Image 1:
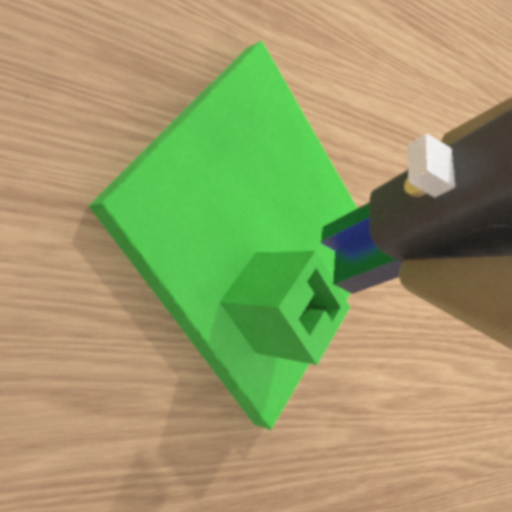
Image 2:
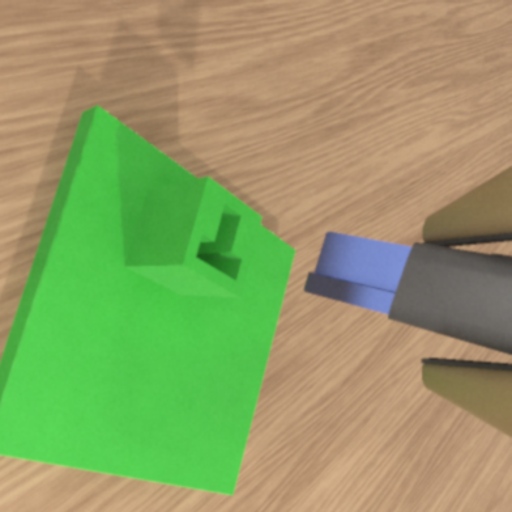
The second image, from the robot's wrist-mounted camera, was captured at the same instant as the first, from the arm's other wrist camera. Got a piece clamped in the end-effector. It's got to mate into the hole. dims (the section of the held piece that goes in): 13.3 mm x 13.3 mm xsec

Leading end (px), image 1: (342, 264)
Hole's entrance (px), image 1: (316, 307)
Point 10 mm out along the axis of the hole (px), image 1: (353, 310)
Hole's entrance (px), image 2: (225, 239)
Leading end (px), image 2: (320, 261)
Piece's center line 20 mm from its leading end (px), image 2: (424, 285)
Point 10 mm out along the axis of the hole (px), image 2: (262, 236)
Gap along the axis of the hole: 14.5 mm
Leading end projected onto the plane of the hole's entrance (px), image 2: (263, 263)
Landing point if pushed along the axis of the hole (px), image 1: (287, 264)

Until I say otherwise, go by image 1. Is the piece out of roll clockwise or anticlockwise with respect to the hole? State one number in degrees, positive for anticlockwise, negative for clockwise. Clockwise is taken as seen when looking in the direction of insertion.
19

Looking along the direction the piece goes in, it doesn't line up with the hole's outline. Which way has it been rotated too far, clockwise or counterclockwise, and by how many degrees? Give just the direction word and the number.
counterclockwise 19

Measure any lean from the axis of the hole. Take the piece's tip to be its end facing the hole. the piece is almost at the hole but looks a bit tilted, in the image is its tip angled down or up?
its tip is angled down.

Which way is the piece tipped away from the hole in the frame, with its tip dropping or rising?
dropping

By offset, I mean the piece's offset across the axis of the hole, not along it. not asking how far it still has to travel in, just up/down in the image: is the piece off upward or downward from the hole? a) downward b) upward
b

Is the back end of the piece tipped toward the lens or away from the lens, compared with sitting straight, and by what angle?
Toward the lens, 8°

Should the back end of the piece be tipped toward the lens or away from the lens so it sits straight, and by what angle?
Away from the lens, 8°

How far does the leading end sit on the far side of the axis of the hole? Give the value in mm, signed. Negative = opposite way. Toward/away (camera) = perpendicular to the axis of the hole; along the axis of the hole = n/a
-11.2

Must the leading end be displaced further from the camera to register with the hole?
Yes
